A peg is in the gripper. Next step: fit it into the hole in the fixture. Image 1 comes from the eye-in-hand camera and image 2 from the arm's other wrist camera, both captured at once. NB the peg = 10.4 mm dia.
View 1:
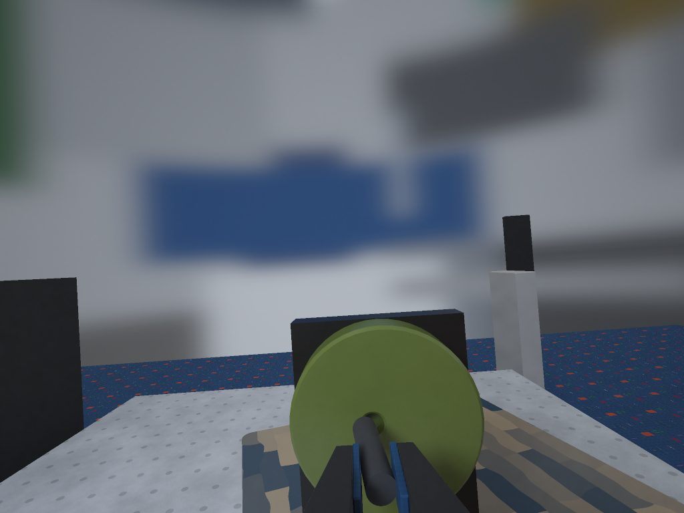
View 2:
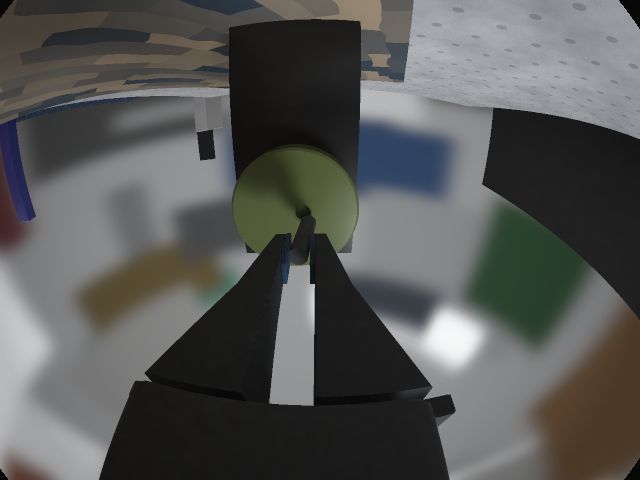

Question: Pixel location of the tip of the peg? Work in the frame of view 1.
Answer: (364, 428)

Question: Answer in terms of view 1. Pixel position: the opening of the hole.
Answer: (373, 425)

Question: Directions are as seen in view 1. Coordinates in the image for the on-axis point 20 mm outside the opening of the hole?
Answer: (375, 448)

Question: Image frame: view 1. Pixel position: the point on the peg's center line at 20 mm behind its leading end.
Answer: (371, 452)

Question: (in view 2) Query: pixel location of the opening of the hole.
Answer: (302, 213)

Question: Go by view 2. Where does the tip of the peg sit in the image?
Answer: (308, 222)

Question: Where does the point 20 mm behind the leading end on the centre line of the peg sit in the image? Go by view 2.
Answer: (304, 236)

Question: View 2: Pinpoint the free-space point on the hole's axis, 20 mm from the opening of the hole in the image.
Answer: (301, 225)

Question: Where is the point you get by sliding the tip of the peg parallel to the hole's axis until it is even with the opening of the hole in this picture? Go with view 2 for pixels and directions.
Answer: (308, 217)

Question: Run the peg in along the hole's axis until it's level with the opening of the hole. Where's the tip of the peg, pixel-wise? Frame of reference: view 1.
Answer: (363, 419)

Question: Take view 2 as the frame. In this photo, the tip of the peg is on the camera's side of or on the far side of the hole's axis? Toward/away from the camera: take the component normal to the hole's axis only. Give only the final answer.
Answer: far side

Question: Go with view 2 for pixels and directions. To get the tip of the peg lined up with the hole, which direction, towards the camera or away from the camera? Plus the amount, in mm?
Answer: 2.6 mm towards

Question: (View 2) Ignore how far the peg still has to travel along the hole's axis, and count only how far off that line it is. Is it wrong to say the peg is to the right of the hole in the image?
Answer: No

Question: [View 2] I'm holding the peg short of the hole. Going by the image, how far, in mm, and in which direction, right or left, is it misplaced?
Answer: 4.5 mm, right

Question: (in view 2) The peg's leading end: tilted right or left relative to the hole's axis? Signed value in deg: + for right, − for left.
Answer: 6
